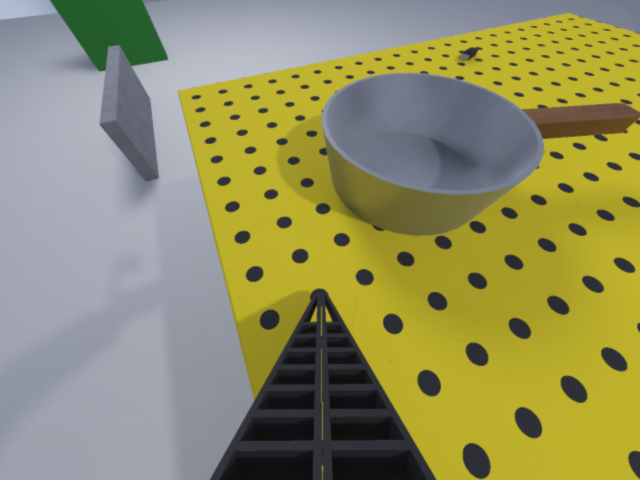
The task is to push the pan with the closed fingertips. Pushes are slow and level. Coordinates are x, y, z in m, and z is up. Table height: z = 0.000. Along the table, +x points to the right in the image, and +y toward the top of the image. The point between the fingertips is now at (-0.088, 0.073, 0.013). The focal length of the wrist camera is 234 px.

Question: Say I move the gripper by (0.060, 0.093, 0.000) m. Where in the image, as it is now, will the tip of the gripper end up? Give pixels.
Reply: (392, 191)

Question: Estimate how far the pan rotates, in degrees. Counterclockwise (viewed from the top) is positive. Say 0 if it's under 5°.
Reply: 0
